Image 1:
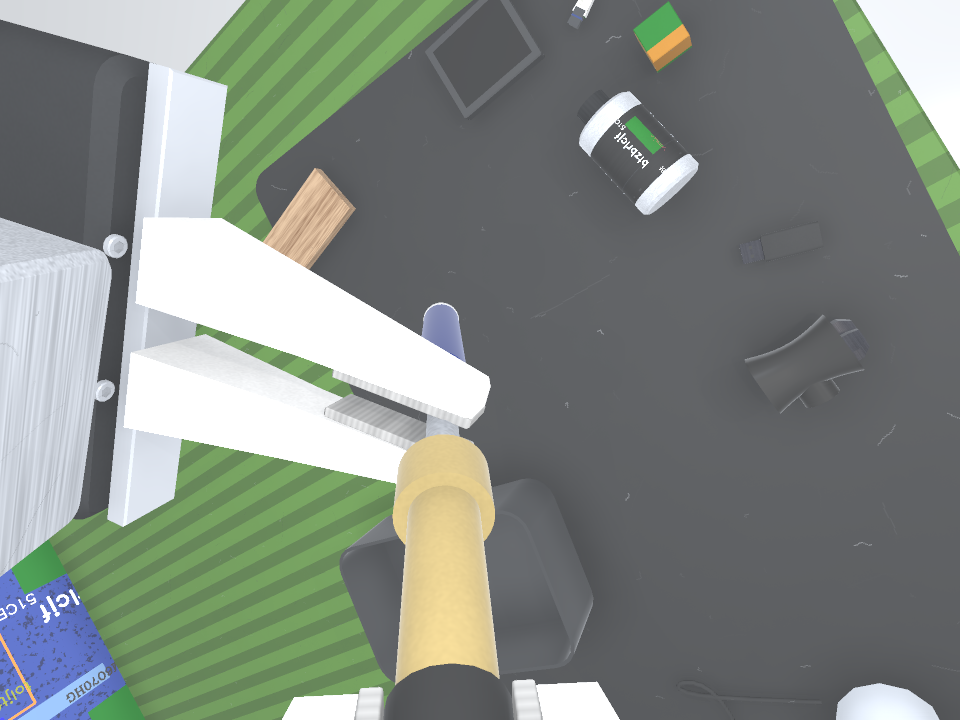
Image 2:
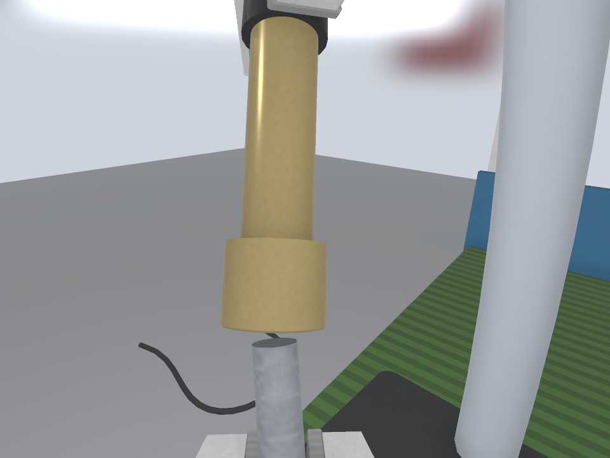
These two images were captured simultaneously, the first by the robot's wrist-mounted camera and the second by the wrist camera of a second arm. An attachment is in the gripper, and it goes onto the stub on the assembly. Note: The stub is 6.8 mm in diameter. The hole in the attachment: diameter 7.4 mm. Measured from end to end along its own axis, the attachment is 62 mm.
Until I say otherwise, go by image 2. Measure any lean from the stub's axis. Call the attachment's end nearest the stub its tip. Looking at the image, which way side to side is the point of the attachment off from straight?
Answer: Left
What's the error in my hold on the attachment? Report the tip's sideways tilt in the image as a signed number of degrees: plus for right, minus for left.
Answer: -6°
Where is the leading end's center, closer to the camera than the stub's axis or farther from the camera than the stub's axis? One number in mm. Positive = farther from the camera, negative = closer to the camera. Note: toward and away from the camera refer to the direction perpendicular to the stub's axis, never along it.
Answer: 0
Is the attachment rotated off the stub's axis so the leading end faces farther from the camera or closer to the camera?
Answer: Closer
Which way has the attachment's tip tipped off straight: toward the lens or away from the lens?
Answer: Toward the lens, by 2°.
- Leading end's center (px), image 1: [443, 474]
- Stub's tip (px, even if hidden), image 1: [442, 467]
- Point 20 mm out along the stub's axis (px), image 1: [443, 525]
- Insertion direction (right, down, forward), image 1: [-0.06, -0.25, 0.97]
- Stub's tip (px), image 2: [274, 342]
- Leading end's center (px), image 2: [273, 325]
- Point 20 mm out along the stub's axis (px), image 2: [265, 210]
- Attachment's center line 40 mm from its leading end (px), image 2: [283, 76]
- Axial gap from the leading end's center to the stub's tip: 2 mm
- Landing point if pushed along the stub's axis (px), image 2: [274, 342]
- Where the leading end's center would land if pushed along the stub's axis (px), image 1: [443, 468]
